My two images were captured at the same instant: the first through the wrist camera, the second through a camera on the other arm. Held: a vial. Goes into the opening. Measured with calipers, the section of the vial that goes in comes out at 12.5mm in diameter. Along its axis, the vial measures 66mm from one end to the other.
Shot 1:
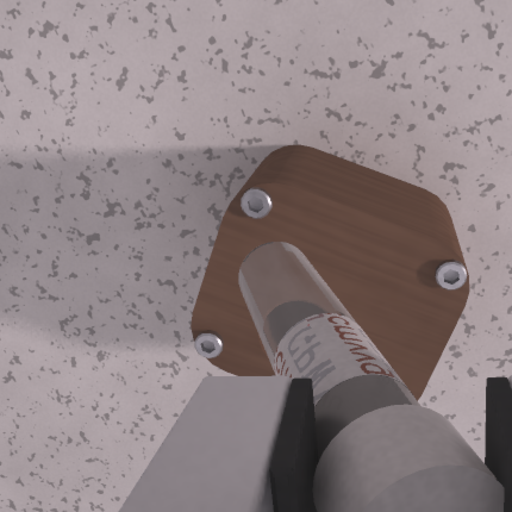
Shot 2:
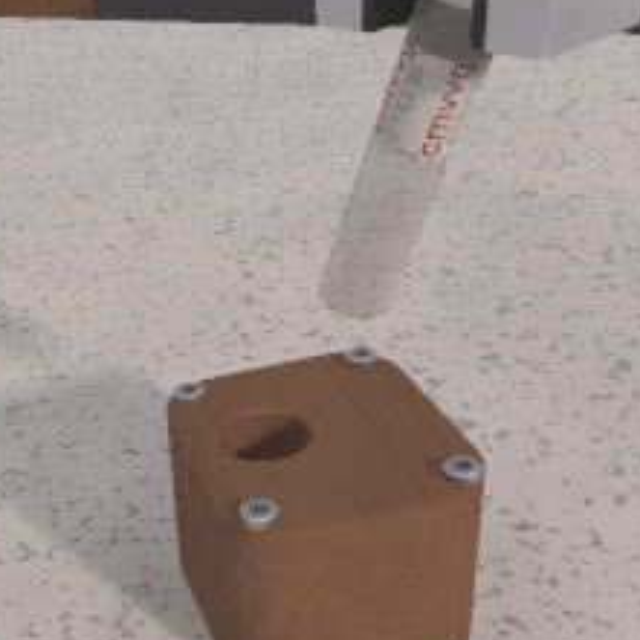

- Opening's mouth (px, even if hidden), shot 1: (298, 336)
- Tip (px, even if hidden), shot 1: (273, 274)
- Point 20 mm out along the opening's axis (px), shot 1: (285, 389)
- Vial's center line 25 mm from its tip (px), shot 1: (308, 335)
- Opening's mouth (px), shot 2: (263, 433)
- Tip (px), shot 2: (353, 297)
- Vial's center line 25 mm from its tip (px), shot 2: (399, 177)
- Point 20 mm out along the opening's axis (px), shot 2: (260, 332)
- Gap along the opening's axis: 18.0 mm
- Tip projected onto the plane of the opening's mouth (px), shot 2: (351, 387)
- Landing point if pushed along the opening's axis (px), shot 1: (288, 239)

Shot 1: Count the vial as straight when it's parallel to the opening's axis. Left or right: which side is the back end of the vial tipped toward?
Right

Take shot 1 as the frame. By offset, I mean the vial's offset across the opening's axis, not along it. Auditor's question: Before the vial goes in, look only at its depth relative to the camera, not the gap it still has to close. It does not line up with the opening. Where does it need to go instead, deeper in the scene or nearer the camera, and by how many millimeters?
Deeper in the scene, 20.0 mm

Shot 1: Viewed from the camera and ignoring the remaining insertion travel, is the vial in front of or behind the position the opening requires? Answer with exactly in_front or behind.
in_front

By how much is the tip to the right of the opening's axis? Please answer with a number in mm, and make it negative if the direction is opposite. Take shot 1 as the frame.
-8.1

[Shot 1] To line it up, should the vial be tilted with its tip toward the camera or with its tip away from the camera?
Tilt it 9° with its tip toward the camera.
